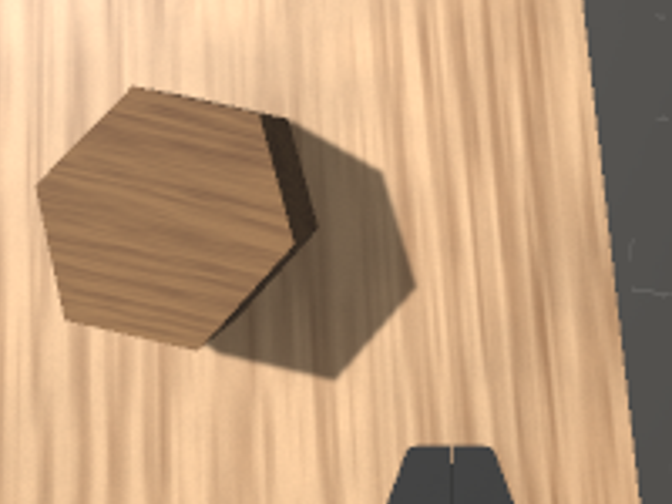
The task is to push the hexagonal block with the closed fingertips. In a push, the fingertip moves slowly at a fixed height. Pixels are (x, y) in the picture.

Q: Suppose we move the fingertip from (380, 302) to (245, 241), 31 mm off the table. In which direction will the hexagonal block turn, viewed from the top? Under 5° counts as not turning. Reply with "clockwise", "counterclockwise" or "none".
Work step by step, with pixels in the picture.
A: In the picture, it goes mostly left.
The center of mass is at (188, 208). Projected to the push's height, it's at (175, 211).
The push's line passes through the center of mass.
Pushing left, through the center of mass, slides it with almost no turn.
Answer: none
